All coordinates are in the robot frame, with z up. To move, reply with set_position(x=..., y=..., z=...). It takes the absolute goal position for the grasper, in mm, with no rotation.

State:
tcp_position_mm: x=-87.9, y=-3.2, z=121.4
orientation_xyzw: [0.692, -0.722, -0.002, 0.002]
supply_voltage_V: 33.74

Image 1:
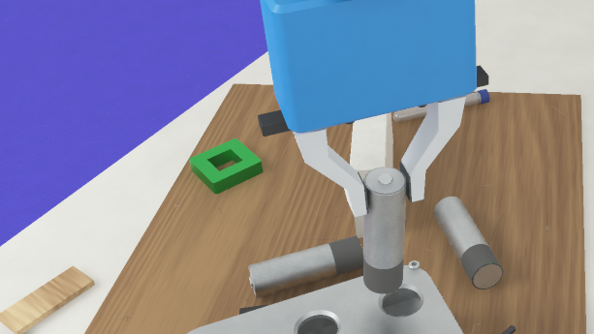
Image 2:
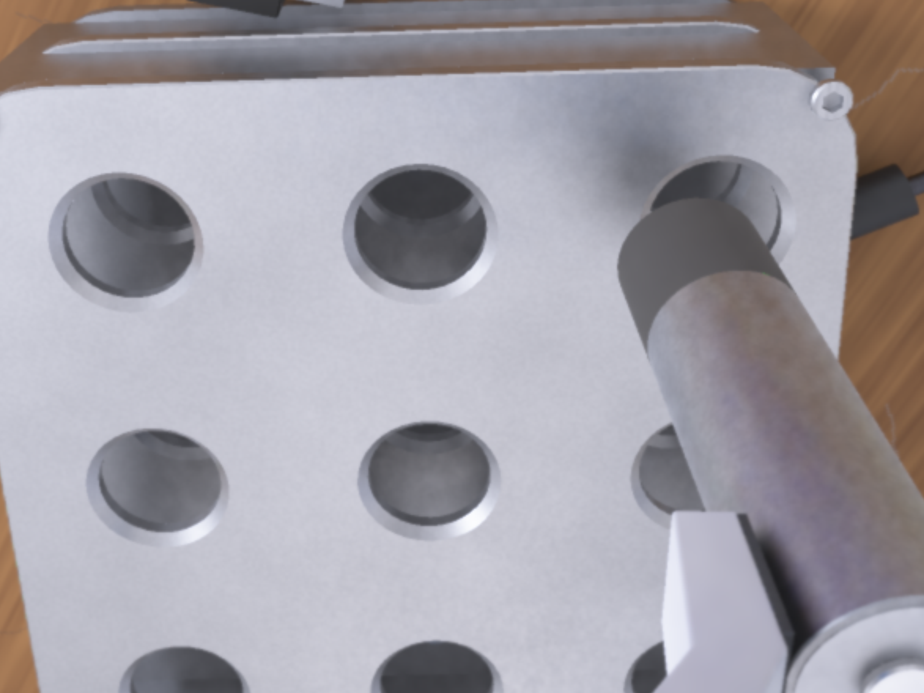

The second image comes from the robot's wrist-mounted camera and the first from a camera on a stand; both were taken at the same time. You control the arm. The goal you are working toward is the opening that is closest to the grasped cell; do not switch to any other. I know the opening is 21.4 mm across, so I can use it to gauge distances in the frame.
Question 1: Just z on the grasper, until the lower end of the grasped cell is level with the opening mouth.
set_position(x=-87.9, y=-3.2, z=105.3)
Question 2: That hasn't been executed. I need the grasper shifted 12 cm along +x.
set_position(x=32.1, y=-3.2, z=121.4)
